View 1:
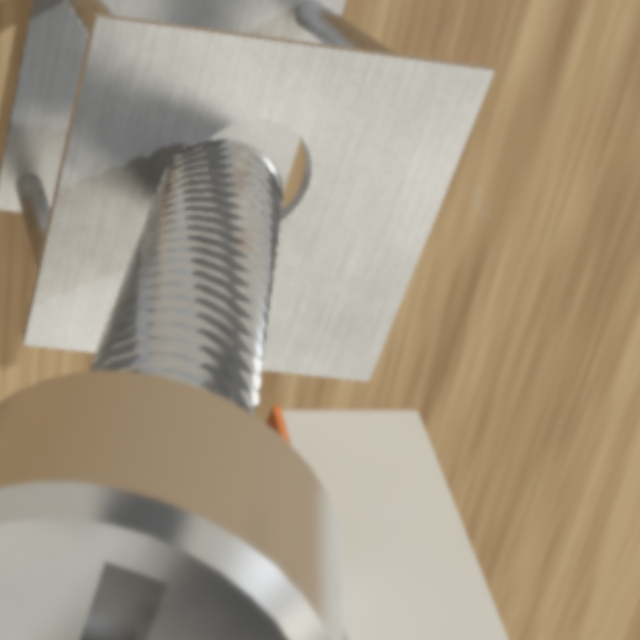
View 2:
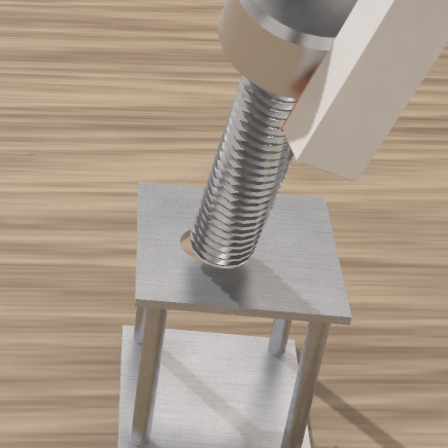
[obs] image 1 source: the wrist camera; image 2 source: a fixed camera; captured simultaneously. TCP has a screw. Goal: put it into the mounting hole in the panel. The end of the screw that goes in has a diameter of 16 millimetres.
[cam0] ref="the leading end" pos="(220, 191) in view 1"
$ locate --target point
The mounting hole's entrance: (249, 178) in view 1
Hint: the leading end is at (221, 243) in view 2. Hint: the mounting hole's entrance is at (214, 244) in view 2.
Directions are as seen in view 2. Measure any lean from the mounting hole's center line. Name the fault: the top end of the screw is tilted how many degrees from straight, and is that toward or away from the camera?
21 degrees toward the camera
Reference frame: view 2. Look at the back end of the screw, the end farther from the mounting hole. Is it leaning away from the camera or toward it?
Toward it
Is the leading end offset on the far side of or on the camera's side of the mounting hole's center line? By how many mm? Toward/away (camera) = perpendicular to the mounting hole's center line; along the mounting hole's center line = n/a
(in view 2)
4.7 mm to the camera's side
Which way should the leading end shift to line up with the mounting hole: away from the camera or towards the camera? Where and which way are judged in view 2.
Away
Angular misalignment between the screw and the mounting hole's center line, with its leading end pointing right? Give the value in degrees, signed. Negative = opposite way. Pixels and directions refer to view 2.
-7
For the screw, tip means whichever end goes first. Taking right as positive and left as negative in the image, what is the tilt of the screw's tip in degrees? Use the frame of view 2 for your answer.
-7°
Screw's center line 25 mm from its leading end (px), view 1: (198, 281)
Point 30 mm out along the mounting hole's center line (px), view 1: (334, 286)
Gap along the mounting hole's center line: 3.7 mm
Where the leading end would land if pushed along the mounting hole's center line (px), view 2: (219, 256)
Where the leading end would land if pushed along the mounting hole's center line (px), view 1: (212, 180)
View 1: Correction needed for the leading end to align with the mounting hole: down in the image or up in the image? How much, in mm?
0.3 mm up
